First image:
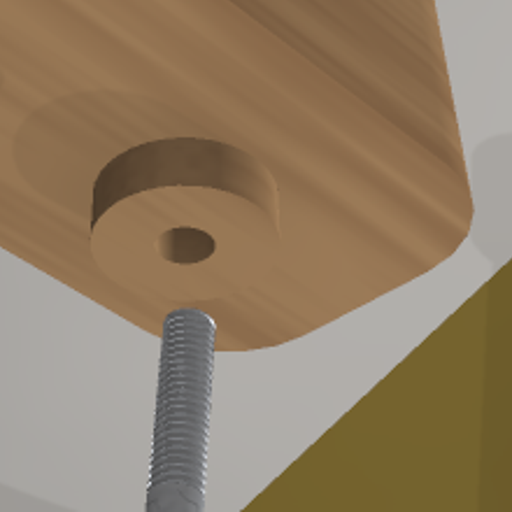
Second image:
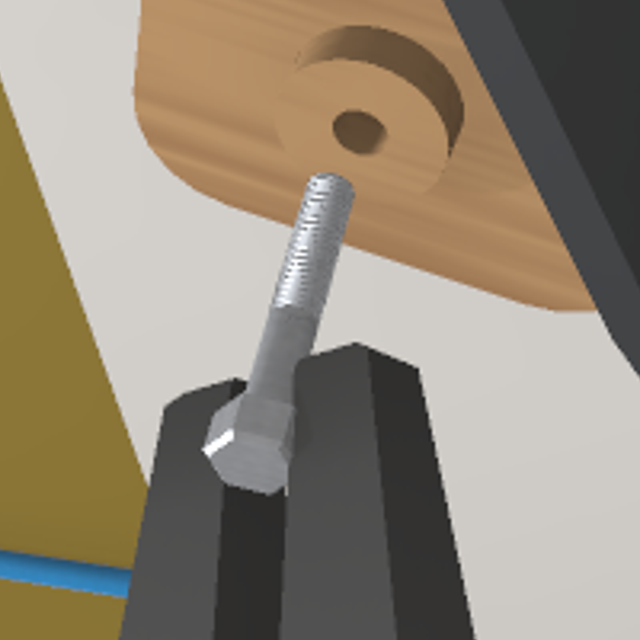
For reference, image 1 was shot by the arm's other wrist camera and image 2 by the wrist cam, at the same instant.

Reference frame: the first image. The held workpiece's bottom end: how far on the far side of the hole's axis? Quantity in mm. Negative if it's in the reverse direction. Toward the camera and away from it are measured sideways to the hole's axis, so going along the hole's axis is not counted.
0.0
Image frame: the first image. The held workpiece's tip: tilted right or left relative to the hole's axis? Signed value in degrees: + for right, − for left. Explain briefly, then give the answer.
Tip at (189, 323)
10 mm back along its center line: (176, 485)
If it were straight, that would be at (189, 496)
The difference has a component of 12.6 px left
At about 19.76 px/mm, that's 12.6 / 19.76 = 0.6 mm
Its tail end leans asin(0.6 / 10) = 3° that way, so its tip points right
Final answer: 3
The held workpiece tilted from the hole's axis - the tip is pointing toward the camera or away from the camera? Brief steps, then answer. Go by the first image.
If it were straight, the held workpiece would be seen about 57° from end-on
It's seen about 51° from end-on
Its tail end leans 57 - 51 = 6° toward the camera, so its tip points away from the camera
Final answer: Away
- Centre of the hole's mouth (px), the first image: (185, 245)
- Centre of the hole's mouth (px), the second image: (360, 133)
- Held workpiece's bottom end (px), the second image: (331, 189)
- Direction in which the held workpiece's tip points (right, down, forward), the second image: [0.21, -0.68, 0.70]
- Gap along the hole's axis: 5.3 mm
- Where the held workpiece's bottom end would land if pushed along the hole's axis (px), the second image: (357, 134)
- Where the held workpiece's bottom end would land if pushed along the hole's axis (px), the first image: (189, 245)
